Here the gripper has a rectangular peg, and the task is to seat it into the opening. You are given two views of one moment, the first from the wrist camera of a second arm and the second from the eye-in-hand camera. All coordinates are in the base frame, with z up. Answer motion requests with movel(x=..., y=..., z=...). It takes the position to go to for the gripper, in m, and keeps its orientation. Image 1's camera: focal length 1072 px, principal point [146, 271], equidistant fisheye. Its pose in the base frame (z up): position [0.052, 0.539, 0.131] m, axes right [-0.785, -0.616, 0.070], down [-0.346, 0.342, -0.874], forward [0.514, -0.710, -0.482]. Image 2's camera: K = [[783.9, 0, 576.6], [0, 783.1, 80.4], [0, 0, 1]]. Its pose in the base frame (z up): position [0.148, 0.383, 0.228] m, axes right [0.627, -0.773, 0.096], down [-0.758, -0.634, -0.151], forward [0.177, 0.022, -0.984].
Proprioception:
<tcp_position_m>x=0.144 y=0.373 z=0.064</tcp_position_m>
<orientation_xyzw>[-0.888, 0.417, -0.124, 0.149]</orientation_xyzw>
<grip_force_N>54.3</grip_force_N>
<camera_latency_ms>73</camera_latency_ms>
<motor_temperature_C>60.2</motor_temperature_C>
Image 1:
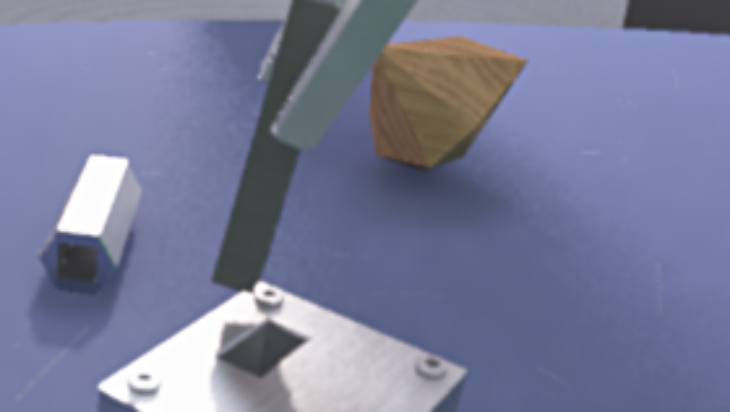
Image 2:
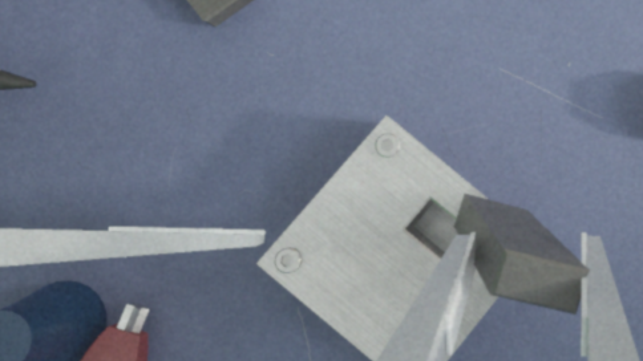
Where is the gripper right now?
x=0.144 y=0.373 z=0.064

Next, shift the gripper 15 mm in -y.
movel(x=0.144, y=0.358, z=0.064)

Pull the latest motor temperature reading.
60.2 C
